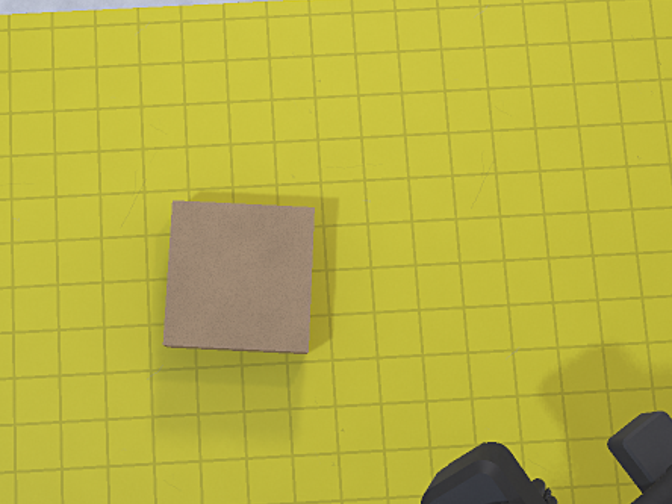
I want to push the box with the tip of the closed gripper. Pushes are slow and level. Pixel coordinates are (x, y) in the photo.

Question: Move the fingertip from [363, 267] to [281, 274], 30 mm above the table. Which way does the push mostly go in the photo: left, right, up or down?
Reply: left

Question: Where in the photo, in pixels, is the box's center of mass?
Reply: [240, 278]

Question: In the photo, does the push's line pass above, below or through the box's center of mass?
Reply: Through it

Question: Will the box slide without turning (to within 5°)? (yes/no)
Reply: yes
